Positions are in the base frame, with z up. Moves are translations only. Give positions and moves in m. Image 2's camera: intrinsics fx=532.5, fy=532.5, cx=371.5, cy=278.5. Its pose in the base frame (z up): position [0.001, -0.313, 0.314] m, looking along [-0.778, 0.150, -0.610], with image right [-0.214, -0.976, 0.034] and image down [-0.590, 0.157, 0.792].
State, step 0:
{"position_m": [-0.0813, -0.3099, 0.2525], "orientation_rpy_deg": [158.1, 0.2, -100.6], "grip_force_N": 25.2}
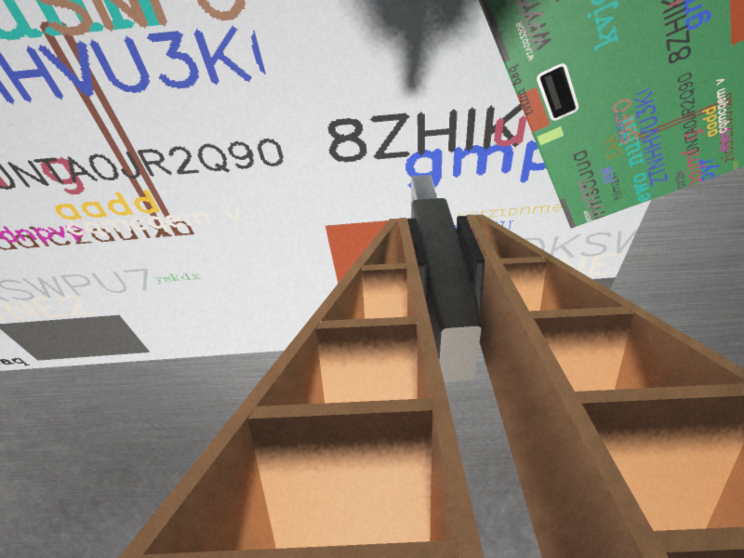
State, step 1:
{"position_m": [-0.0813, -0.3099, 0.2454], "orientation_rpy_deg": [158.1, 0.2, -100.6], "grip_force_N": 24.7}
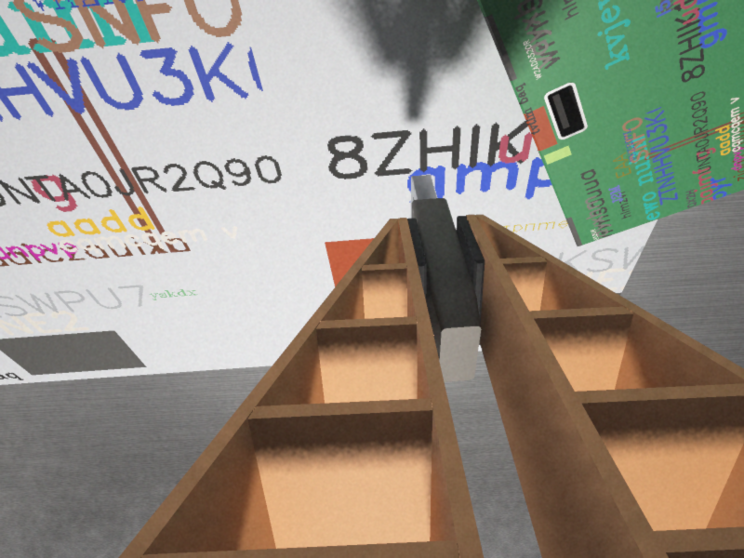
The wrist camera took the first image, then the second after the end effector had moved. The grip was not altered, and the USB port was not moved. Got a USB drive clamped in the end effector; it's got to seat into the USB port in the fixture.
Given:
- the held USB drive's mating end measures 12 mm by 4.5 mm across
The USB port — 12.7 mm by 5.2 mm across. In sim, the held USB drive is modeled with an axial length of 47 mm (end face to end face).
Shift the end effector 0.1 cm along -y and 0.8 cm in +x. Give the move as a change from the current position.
[0.0080, -0.0010, 0.0000]
